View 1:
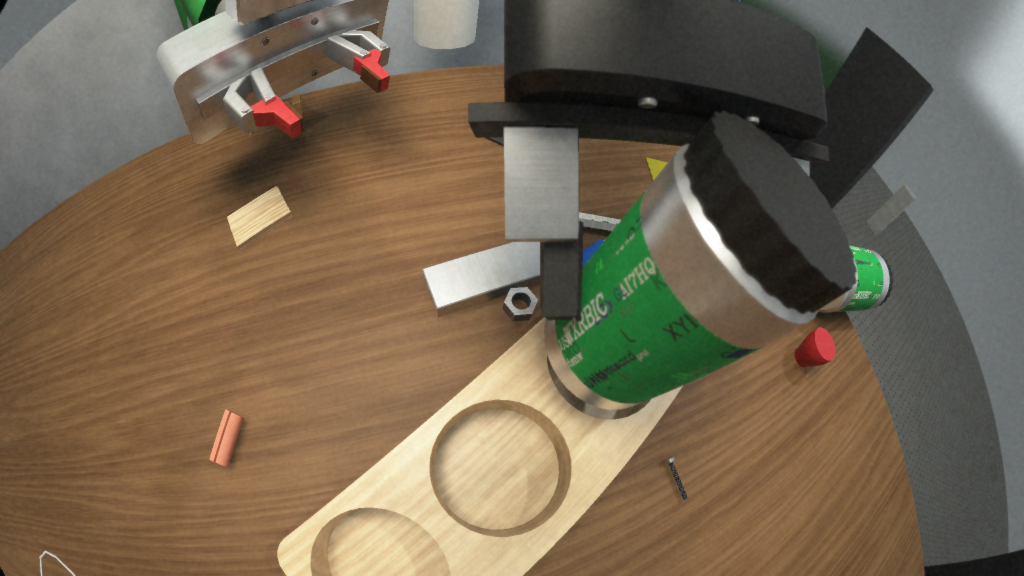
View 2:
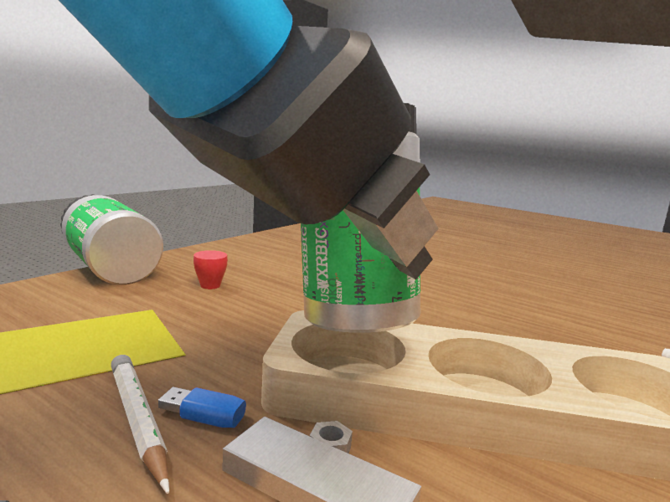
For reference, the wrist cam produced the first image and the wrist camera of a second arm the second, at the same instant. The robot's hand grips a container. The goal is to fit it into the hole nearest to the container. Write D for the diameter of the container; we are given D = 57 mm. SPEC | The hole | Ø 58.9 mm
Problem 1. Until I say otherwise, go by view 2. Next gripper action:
Tilt the container's tail end 6 degrees right and 7 degrees toward the camera, pivoting on its leading end. Shift the container 5.5 mm left and 6.0 mm away from the camera. Then slide it straight in.

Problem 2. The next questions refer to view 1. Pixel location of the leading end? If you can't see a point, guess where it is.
[605, 344]

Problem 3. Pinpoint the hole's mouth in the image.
[607, 358]

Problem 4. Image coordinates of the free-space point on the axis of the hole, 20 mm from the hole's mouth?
[623, 343]

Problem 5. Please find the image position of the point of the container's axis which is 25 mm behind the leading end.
[638, 320]

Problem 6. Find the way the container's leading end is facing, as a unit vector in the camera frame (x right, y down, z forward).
[-0.30, 0.47, 0.83]

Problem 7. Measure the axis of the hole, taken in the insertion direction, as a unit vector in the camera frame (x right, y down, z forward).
[-0.14, 0.48, 0.86]

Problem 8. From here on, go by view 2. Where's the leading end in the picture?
[362, 316]

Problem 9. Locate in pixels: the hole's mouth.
[348, 344]

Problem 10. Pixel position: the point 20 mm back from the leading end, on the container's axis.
[361, 276]

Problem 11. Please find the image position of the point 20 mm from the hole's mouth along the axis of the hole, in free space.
[351, 308]

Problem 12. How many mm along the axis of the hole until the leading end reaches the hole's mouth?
18.7 mm

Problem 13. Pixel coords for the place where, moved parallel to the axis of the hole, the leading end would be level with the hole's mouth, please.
[358, 350]

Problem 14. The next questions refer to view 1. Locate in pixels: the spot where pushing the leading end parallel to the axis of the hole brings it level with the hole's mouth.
[591, 358]
